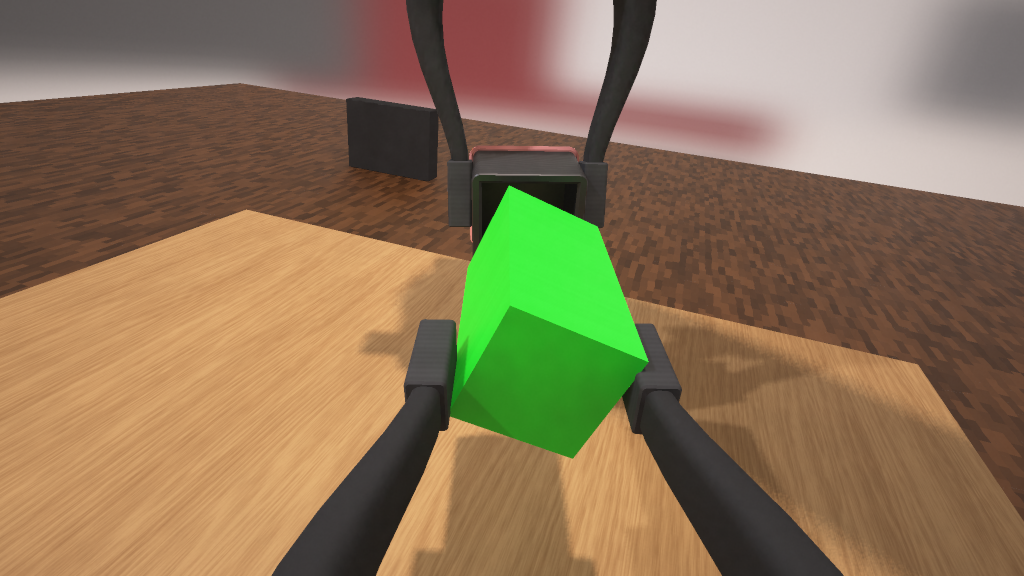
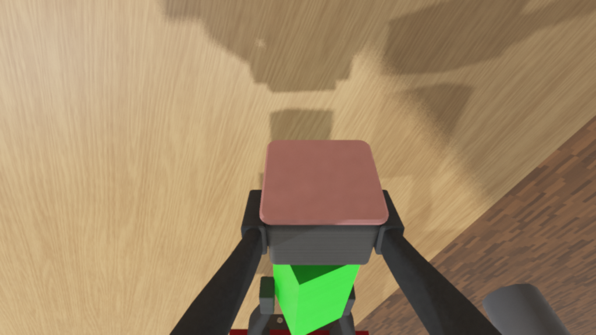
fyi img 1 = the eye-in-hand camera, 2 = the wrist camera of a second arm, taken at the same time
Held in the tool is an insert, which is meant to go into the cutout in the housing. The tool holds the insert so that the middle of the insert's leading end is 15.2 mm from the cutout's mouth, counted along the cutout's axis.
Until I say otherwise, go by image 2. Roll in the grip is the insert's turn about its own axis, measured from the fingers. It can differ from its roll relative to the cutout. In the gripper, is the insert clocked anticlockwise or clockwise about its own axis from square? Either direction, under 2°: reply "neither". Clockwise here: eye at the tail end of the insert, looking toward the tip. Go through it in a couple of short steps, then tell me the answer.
Across its tip, its midline runs from (284, 254) to (344, 231)
Square in the fingers, that would run from (282, 241) to (349, 243)
So it's rolled about 24° clockwise
=> Clockwise

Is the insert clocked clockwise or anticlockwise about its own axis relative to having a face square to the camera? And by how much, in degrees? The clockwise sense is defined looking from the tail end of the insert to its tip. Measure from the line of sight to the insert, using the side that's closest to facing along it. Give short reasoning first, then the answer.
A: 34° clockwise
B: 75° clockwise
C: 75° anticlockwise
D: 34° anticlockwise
Across its tip, its midline runs from (284, 254) to (344, 231)
Square to the camera, that would run from (282, 236) to (349, 248)
So it's rolled about 34° clockwise
=> A

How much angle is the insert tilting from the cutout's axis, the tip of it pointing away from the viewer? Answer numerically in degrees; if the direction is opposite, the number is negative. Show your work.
Tip at (315, 242)
50 mm back along its center line: (308, 289)
If it were straight, that would be at (312, 288)
The difference has a component of 0.8 px toward the viewer
At about 1.65 px/mm, that's 0.8 / 1.65 = 0.5 mm
Its tail end leans asin(0.5 / 50) = 1° that way, so its tip points away from the viewer
=> +1

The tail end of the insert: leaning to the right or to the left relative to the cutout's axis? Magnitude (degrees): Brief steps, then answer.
Tip at (315, 242)
50 mm back along its center line: (308, 289)
If it were straight, that would be at (312, 288)
The difference has a component of 3.3 px to the left
At about 1.69 px/mm, that's 3.3 / 1.69 = 2.0 mm
Its tail end leans asin(2.0 / 50) = 2° that way, so its tip points to the right
=> Left, 2°

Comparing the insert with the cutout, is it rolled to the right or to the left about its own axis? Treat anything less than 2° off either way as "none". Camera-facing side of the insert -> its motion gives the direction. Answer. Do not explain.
Right
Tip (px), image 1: (531, 247)
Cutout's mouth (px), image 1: (528, 228)
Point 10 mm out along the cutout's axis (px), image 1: (530, 240)
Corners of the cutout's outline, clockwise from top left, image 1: (481, 183), (578, 184), (569, 269), (481, 269)
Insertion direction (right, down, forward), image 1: [-0.04, -0.51, 0.86]
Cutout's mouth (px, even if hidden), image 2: (317, 223)
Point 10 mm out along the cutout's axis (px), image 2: (316, 236)
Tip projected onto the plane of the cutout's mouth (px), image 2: (317, 223)
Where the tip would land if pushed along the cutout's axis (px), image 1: (527, 228)

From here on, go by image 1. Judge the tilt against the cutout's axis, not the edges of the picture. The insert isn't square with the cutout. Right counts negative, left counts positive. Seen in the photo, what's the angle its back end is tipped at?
2°

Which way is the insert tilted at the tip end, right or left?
Right
